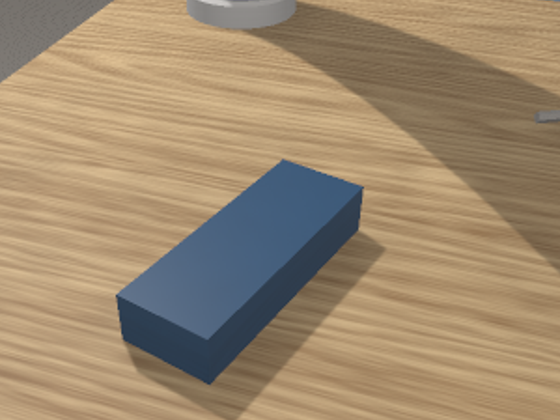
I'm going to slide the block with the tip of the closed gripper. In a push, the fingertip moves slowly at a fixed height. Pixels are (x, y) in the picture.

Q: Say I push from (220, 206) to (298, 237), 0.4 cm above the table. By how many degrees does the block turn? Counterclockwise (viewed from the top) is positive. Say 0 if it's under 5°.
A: -23
